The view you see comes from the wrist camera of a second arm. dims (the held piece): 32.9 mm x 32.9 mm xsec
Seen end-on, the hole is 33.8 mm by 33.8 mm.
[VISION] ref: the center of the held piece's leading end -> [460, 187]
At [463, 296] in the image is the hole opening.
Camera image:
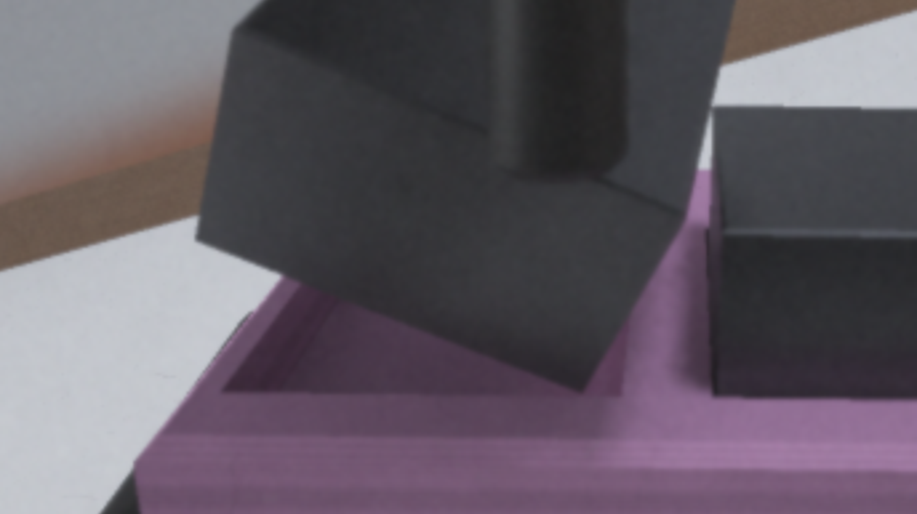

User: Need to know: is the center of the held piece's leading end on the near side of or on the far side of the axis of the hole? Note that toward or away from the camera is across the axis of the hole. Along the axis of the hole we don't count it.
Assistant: near side
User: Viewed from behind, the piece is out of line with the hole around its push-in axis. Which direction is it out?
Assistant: Clockwise
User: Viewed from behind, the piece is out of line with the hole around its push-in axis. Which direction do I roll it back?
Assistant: Counterclockwise
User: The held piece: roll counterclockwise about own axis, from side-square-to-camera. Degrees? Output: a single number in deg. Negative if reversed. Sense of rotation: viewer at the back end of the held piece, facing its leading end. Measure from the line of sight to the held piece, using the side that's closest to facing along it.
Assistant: -4
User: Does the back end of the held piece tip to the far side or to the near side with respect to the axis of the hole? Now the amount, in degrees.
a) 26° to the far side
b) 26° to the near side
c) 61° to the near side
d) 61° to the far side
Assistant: b
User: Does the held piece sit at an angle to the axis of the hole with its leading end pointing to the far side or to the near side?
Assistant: far side
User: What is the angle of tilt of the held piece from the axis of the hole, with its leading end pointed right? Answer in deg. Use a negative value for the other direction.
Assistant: -16
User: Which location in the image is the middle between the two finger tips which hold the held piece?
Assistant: [518, 76]
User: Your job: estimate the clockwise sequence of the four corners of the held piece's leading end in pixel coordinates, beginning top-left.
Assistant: [365, 23], [653, 147], [580, 396], [193, 243]
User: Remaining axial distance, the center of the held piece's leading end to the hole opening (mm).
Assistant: 13.3 mm
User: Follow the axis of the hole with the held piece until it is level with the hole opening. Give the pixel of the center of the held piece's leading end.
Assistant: [465, 315]
